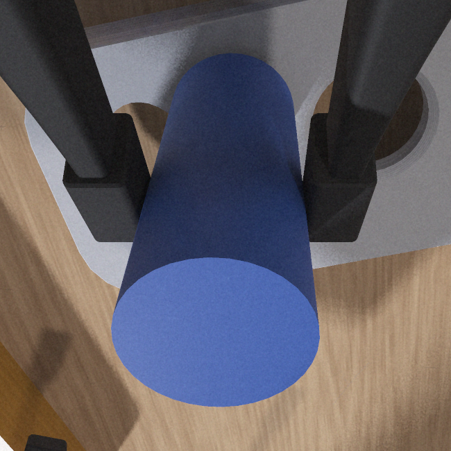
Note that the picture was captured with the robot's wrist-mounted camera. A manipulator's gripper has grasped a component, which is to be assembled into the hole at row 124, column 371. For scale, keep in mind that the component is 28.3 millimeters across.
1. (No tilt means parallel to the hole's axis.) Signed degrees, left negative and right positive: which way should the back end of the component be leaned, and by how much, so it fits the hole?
+2°
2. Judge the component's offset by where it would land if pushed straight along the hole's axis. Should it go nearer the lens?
No
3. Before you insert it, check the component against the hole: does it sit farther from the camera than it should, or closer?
Closer
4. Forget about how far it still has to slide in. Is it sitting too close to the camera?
Yes
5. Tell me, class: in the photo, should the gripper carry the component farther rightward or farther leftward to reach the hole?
It should carry it farther rightward.
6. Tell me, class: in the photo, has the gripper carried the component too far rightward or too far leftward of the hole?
It has carried it too far leftward.
